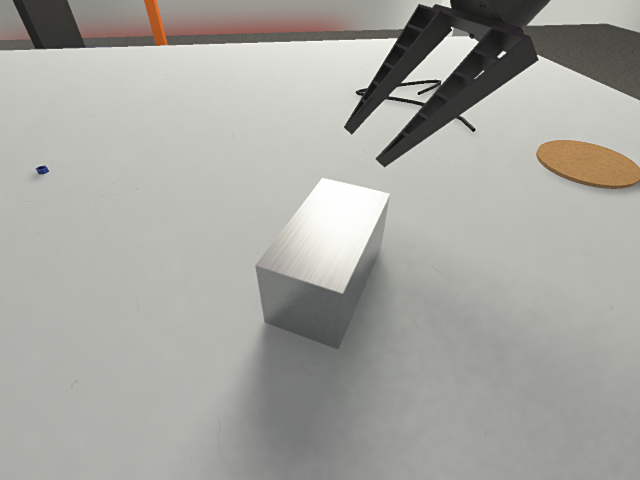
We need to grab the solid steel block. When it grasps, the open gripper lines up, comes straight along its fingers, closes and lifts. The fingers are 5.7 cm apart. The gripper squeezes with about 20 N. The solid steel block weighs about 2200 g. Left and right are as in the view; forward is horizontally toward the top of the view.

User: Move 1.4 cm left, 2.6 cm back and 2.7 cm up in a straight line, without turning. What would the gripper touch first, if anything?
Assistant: Nothing
